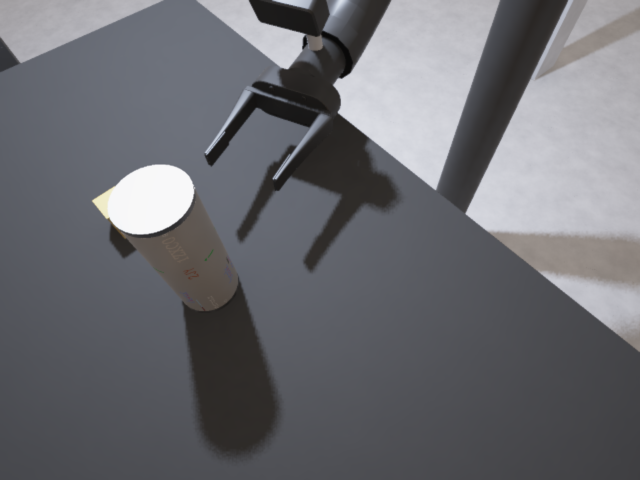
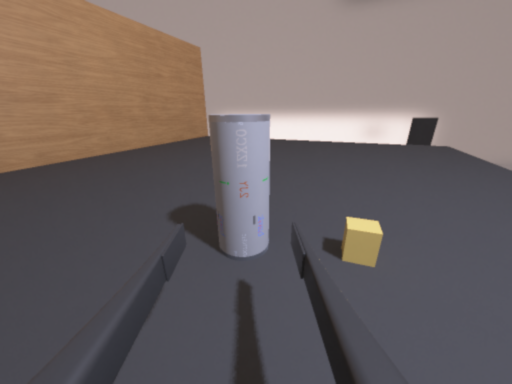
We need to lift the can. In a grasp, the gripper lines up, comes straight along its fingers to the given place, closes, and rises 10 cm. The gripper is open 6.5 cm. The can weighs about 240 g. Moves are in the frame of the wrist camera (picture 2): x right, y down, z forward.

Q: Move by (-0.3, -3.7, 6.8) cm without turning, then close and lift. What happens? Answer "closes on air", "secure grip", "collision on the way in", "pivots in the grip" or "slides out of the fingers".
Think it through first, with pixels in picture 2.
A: Open fingertips: (206, 180) and (275, 179)
Their height above the table: 7.6 cm
Way in: clear.
The fingers overlap it by 2.1 cm from their tips.
Width at the pads: 5.1 cm
Once gripped, the pads press on it about 10° from head-on.
Weight: about 240 g
Center of mass: (242, 187)
The pads can hold that.
Answer: secure grip

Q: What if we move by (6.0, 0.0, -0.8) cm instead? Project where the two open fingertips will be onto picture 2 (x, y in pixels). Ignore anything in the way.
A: (284, 236) and (397, 234)

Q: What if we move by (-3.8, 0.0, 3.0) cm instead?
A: (148, 226) and (234, 224)

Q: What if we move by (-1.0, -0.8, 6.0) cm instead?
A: (196, 211) and (268, 210)

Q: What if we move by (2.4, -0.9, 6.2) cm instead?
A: (235, 210) and (306, 209)

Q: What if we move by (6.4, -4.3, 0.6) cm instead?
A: (288, 165) and (389, 164)

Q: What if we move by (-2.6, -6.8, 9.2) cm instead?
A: (189, 151) and (251, 151)

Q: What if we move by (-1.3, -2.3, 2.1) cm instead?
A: (176, 196) and (267, 195)

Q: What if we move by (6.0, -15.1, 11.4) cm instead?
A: (270, 84) and (326, 83)
